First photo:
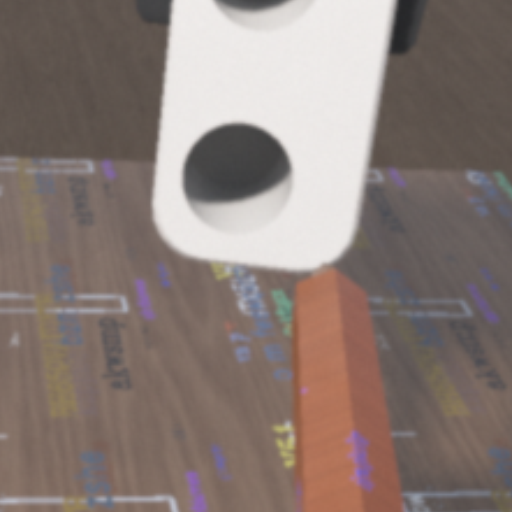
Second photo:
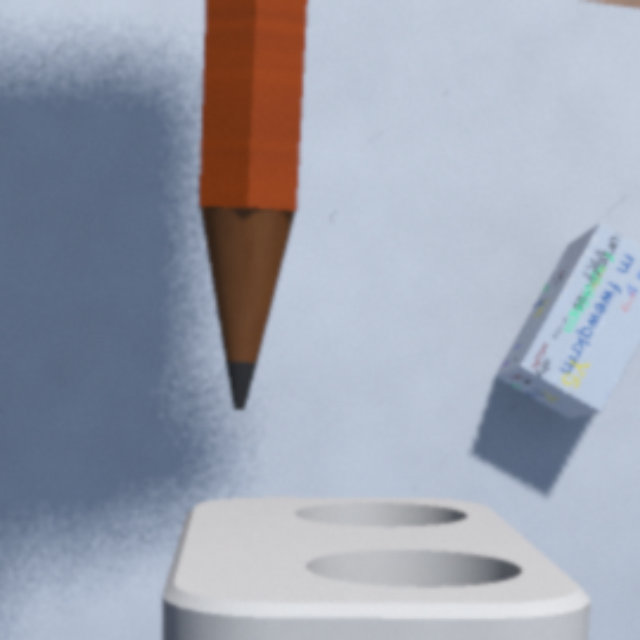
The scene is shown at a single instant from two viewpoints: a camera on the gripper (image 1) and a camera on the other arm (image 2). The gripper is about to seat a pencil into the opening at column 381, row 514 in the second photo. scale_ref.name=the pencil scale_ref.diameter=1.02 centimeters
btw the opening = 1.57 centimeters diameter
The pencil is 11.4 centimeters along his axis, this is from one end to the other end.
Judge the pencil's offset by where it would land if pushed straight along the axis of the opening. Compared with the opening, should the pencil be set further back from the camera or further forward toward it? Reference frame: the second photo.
Further forward
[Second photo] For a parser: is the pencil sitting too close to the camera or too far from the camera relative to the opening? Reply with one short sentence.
It is too far from the camera.
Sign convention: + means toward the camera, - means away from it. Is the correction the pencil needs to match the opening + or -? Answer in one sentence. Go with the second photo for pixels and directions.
The correction is +.
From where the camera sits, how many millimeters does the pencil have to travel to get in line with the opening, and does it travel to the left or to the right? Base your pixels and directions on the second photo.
13.3 mm, to the right
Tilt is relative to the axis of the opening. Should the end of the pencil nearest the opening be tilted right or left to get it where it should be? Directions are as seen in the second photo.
right
